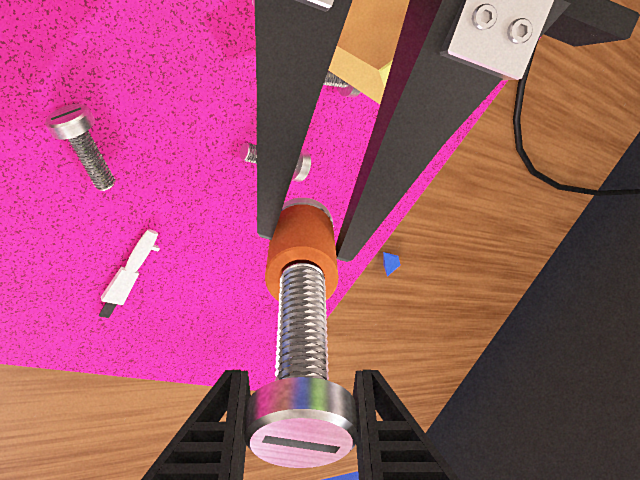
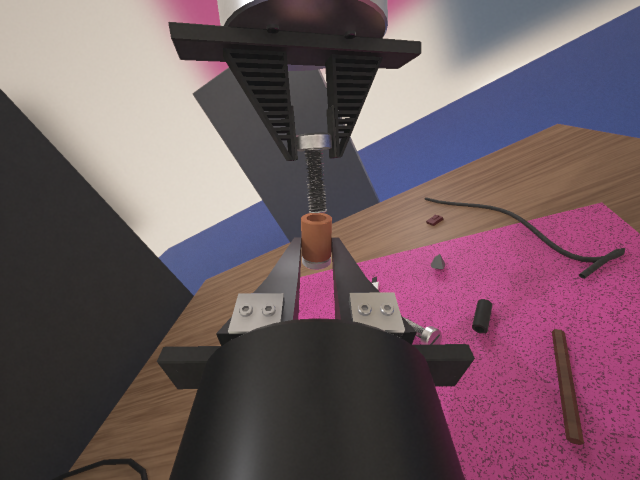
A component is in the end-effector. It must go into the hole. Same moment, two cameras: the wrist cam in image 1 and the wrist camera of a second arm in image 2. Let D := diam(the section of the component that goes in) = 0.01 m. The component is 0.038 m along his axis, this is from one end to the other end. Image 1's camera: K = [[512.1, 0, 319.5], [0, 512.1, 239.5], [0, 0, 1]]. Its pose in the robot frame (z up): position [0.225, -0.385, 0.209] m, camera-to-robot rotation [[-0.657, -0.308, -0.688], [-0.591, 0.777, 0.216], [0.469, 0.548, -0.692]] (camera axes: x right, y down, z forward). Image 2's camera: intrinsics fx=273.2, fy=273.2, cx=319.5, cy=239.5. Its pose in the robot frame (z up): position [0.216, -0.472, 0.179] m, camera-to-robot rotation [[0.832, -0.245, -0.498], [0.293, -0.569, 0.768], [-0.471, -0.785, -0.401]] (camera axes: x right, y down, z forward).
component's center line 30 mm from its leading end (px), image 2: (313, 153)
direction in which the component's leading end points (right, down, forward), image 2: [0.07, 0.97, 0.24]
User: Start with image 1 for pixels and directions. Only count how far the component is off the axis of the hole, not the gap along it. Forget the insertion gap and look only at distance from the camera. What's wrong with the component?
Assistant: Too close to the camera.
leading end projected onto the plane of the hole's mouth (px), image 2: (317, 220)
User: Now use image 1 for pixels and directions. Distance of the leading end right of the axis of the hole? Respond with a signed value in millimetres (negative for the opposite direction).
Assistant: 0
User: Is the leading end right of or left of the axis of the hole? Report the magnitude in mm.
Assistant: 0 mm
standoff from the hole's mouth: 5 mm
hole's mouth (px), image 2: (316, 217)
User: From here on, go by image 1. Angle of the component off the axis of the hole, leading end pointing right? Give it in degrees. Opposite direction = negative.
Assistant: 0
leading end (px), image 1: (302, 277)
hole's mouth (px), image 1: (301, 279)
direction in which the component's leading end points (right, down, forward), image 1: [-0.02, -0.66, 0.75]
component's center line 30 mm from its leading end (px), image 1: (301, 398)
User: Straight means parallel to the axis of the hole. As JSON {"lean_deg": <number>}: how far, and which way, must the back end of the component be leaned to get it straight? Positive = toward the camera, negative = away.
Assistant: {"lean_deg": 13}
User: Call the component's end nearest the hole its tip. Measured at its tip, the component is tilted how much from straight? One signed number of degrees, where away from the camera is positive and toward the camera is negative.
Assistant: -13°
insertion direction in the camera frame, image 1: [-0.02, -0.48, 0.88]
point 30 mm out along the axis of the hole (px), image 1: (300, 369)
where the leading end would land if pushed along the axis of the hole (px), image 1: (302, 266)
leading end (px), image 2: (317, 212)
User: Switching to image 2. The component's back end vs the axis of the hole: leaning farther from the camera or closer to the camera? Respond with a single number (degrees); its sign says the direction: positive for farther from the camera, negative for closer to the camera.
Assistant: 12
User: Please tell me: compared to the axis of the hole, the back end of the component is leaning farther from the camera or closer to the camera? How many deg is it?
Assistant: farther, 12°
